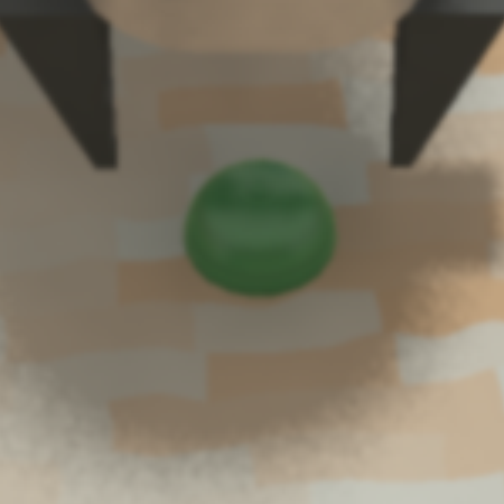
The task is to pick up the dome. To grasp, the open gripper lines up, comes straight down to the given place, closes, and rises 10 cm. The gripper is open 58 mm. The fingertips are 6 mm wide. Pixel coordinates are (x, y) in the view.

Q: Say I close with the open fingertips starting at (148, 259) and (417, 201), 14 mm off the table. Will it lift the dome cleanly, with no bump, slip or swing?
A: No
